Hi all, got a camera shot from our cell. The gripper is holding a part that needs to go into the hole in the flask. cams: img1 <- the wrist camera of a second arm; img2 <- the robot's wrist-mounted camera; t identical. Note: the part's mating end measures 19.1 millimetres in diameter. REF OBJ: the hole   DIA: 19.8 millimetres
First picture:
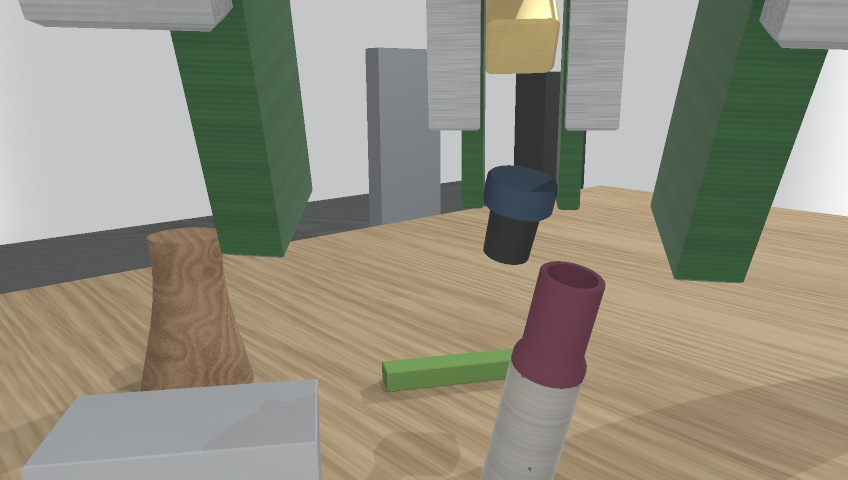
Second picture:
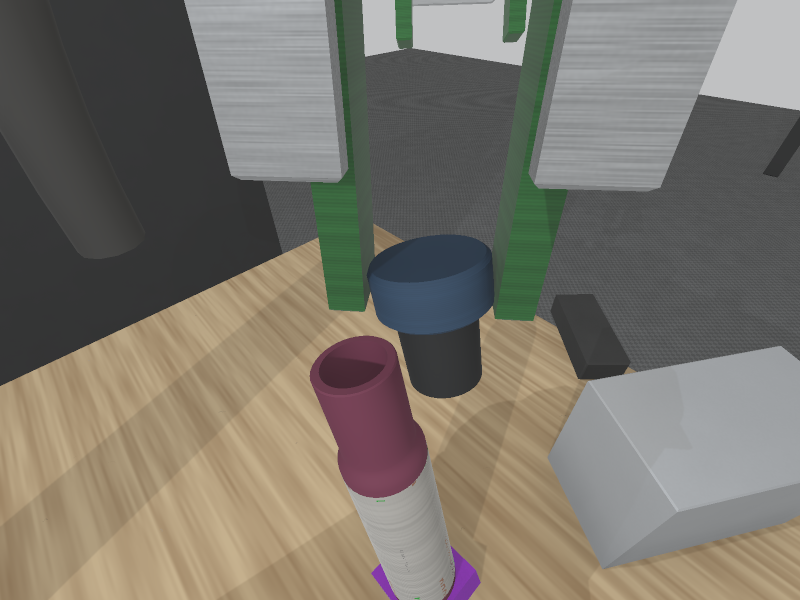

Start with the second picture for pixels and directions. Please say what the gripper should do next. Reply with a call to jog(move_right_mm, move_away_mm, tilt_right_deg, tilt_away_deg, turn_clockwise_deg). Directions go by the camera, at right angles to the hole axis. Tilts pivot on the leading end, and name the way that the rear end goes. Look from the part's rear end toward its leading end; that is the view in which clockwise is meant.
jog(-23.0, 14.1, -1, -3, 0)
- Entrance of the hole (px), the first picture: [572, 275]
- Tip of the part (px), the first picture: [505, 253]
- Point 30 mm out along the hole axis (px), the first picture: [593, 202]
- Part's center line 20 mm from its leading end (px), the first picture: [516, 207]
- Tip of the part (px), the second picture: [445, 372]
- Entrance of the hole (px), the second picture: [353, 362]
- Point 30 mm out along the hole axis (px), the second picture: [322, 268]
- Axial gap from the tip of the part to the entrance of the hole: 0.7 mm
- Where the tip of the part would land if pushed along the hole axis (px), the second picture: [445, 374]
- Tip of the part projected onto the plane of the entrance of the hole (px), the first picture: [505, 254]

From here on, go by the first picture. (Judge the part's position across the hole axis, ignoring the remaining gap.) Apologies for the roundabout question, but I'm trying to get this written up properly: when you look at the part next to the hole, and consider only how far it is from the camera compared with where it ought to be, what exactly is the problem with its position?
It's too far from the camera

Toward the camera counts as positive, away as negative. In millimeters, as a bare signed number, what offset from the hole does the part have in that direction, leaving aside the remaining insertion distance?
-3.9
